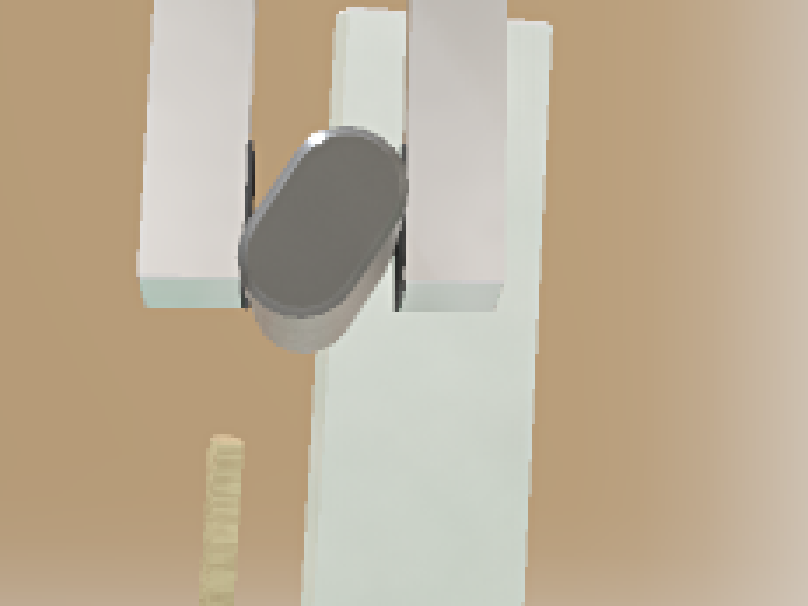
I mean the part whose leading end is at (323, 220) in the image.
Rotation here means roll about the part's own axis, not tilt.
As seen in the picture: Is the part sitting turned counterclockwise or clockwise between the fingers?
clockwise
